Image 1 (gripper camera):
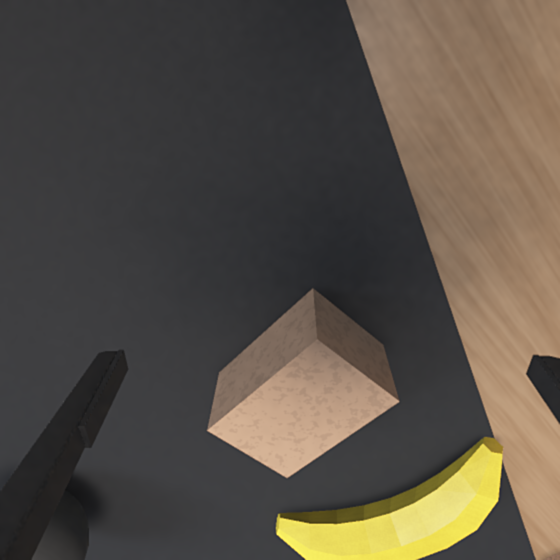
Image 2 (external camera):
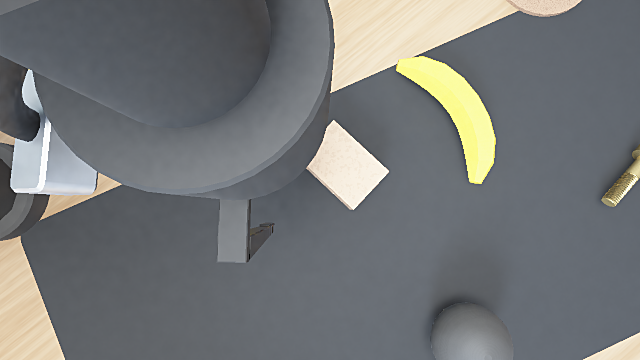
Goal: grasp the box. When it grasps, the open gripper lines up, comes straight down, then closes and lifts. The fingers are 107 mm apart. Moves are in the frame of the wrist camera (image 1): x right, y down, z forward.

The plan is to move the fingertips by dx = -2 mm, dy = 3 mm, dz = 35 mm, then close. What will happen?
The fingers miss it, and close on air.
